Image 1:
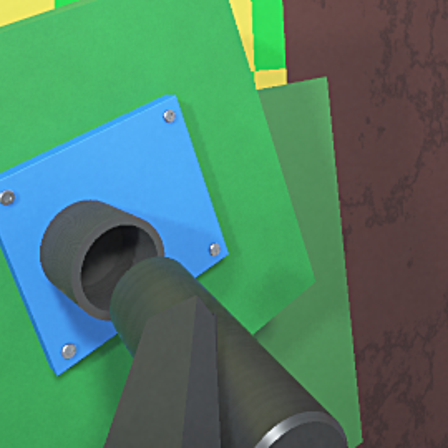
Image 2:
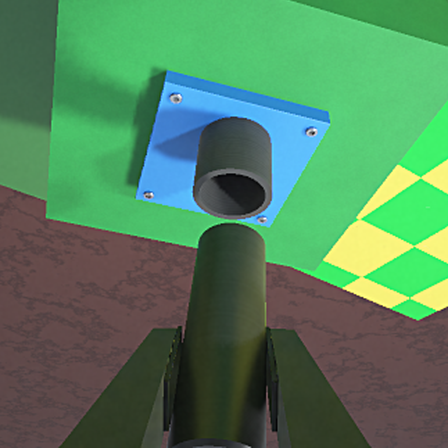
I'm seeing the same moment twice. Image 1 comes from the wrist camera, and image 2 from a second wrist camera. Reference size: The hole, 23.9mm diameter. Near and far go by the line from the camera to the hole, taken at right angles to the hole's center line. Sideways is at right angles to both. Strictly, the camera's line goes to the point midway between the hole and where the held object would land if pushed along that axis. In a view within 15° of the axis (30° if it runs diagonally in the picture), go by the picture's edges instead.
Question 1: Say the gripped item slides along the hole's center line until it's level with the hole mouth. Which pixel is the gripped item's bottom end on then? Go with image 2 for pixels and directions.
(234, 191)

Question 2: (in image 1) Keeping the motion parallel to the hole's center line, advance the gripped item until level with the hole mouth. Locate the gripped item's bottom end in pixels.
(112, 272)

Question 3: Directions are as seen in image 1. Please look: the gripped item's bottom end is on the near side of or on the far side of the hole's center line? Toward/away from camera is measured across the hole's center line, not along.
near side

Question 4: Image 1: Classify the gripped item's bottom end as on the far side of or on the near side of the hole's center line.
near side

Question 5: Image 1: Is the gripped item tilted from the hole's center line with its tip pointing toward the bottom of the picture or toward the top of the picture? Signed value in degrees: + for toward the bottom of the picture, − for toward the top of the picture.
-10

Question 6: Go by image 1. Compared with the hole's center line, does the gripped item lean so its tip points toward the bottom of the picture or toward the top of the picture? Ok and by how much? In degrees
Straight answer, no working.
up, 10°

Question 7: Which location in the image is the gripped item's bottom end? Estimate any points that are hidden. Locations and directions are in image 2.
(231, 245)

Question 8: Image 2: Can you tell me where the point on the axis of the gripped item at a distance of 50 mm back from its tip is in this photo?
(219, 405)

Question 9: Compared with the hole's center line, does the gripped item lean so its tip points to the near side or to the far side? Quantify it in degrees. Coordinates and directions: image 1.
far side, 2°

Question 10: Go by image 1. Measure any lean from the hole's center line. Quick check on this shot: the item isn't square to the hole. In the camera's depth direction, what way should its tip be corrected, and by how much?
Toward the camera, 2°

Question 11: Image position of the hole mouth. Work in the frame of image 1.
(120, 267)

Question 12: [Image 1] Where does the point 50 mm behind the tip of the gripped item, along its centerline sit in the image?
(253, 429)

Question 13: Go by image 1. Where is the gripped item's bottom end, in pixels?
(150, 297)

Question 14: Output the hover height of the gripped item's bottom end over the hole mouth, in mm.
22.3 mm

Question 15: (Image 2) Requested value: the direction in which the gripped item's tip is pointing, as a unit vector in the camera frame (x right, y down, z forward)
[0.05, -0.52, 0.85]

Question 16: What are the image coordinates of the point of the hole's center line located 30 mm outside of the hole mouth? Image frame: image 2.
(228, 271)

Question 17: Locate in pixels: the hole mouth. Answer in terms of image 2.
(232, 195)

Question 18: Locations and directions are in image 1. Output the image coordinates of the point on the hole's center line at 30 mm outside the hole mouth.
(175, 301)

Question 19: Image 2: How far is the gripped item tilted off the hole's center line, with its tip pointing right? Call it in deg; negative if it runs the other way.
1
